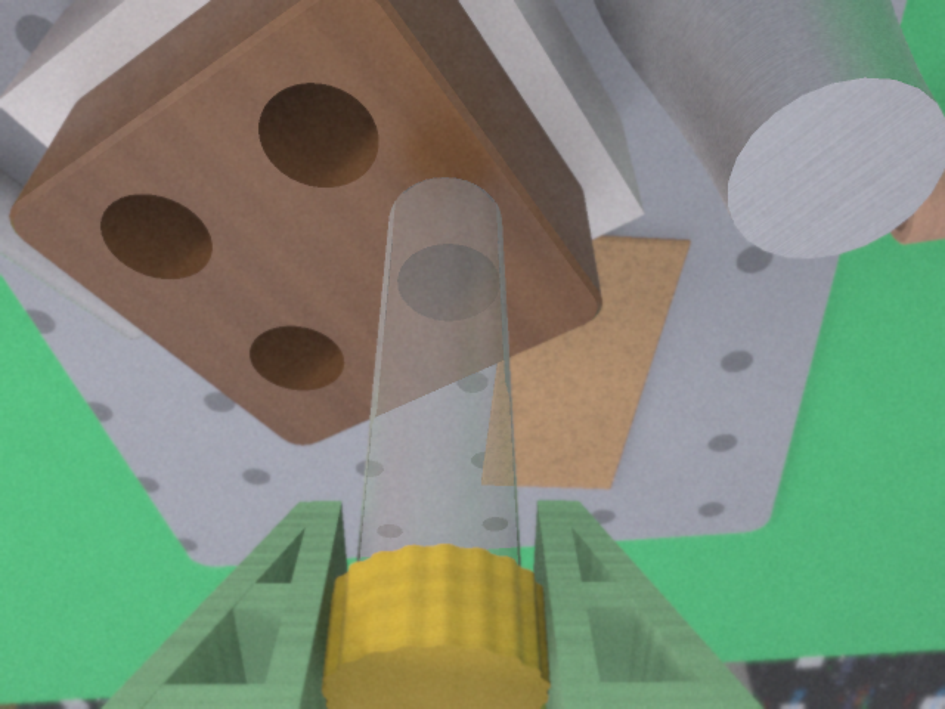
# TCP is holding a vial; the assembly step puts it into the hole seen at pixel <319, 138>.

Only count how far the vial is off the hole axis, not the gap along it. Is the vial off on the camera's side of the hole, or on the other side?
the other side
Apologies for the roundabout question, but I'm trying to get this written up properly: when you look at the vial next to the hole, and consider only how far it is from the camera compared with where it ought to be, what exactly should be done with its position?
Move it closer to the camera
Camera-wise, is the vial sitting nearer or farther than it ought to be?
farther
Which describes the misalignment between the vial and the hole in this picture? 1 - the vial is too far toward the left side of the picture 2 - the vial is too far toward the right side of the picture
2
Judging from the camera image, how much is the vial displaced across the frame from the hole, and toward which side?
18 mm toward the right
